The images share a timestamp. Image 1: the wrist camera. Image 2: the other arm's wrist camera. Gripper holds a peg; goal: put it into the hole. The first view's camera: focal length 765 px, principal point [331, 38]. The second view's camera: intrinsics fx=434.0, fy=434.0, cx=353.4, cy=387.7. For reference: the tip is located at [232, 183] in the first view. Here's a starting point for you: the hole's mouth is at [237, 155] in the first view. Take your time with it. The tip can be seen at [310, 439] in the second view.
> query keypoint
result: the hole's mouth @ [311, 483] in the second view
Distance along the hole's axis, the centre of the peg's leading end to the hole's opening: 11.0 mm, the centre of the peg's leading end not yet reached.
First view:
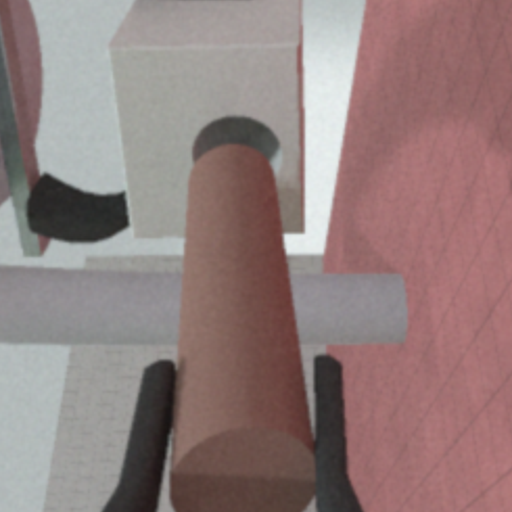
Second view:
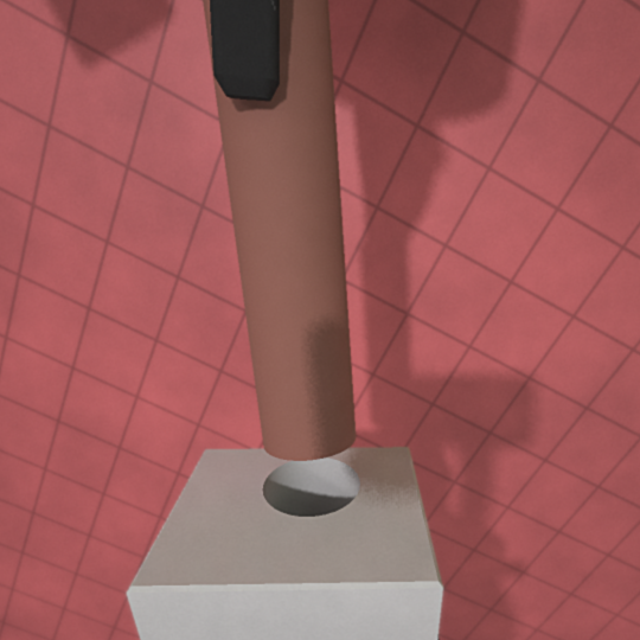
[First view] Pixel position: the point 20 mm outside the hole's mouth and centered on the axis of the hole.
[229, 207]
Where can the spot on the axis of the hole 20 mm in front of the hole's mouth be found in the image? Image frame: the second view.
[307, 398]
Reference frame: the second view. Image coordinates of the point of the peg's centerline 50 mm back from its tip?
[282, 160]
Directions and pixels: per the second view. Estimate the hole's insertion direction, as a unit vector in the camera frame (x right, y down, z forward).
[0.01, 0.91, 0.41]
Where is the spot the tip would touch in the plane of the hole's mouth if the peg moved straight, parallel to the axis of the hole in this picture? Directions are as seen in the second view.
[312, 484]
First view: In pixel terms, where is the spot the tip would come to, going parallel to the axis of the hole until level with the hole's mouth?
[236, 156]
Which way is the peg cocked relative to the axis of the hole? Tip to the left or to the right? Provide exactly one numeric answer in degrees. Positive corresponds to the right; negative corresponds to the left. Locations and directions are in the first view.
-5.7
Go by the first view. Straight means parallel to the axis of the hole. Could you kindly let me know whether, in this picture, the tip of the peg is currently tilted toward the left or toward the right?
The tip is tilted toward the left.
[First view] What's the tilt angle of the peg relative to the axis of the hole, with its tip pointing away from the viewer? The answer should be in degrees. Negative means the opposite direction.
+4.2
